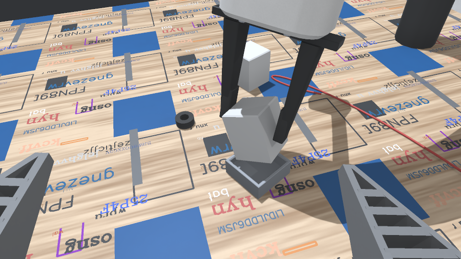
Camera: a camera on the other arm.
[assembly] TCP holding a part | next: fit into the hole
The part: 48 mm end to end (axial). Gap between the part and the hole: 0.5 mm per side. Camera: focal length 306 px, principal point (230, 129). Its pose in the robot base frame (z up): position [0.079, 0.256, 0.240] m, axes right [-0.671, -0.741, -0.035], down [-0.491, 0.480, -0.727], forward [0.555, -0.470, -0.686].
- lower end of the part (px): (262, 150)
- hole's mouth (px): (258, 160)
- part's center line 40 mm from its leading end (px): (251, 113)
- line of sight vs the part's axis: 59 degrees
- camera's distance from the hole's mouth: 29.4 cm
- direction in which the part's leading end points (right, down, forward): [0.28, 0.86, 0.43]
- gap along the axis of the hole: 9.4 mm
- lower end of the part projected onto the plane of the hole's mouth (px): (262, 157)

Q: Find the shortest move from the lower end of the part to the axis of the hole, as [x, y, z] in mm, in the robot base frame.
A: [0.0, 5.6, 0.0]

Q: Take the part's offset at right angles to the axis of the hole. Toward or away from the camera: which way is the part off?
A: Away from the camera

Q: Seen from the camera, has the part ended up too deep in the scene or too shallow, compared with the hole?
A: Too deep

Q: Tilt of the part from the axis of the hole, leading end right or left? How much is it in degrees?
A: right, 16 degrees

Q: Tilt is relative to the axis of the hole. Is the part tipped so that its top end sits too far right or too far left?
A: left

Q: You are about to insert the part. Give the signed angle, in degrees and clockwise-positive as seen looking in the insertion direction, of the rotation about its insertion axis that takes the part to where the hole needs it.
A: +18°

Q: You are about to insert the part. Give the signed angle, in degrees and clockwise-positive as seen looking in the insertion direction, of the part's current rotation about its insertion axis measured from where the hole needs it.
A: -18°

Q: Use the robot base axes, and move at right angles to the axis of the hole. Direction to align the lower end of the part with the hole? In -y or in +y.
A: +y

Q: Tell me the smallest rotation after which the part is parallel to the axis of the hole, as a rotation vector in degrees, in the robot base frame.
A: [0, -22, 0]

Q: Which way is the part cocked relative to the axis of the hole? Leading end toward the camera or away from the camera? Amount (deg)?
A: toward, 15 degrees

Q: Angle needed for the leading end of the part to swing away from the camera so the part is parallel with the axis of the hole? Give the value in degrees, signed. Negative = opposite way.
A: 15

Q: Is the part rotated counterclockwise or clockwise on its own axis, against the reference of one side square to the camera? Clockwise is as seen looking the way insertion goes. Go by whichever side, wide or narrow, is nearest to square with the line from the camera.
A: clockwise
